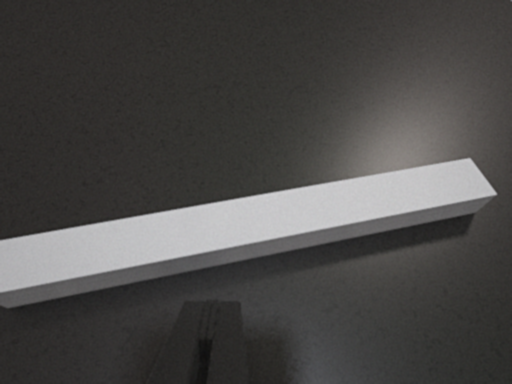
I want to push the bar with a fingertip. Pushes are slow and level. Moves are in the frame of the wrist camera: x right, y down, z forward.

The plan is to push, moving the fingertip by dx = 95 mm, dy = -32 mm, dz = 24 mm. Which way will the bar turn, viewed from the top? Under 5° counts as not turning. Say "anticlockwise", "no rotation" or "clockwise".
no rotation

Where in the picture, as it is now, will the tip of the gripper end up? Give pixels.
(466, 206)

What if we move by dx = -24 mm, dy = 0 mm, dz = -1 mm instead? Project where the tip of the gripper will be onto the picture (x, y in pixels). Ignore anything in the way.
(133, 313)
